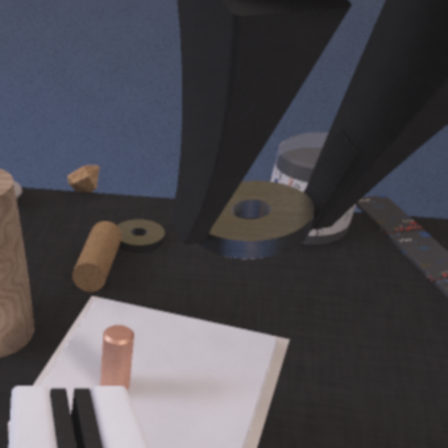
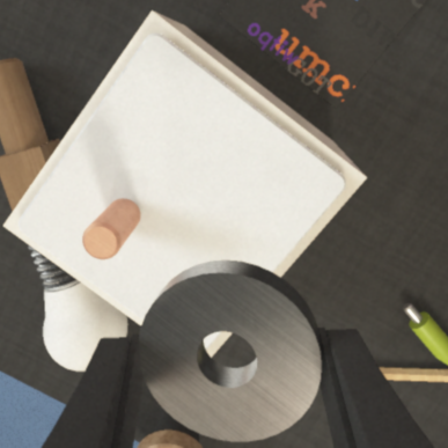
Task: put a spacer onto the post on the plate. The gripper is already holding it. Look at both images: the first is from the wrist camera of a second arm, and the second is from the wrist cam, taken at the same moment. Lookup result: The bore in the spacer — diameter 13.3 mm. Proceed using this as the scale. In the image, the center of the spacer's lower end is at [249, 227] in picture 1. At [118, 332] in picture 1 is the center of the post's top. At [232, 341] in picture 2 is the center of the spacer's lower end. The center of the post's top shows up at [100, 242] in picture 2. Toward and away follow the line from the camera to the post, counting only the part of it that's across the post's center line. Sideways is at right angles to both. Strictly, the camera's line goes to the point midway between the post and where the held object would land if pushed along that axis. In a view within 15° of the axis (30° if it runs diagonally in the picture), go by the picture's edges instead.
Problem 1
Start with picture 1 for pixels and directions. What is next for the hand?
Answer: Tilt the spacer's tail end 5.9° right and 2.8° away from the camera, pivoting on its leading end. Shift the spacer 42.1 mm left and 13.5 mm towards the camera. Then guide it straight on.
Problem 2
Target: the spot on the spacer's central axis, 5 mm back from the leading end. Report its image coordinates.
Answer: [250, 215]
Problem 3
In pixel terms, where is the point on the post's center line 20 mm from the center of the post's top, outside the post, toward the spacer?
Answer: [121, 291]
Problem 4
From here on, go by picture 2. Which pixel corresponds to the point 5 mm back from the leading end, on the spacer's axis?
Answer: [228, 354]
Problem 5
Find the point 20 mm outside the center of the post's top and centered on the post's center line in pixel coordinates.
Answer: [78, 267]
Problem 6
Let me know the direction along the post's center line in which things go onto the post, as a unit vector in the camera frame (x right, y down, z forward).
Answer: [0.07, -0.20, 0.98]
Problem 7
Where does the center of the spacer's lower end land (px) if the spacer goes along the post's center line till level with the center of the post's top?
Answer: [238, 265]
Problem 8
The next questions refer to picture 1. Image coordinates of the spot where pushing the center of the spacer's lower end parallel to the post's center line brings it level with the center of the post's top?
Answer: [228, 324]
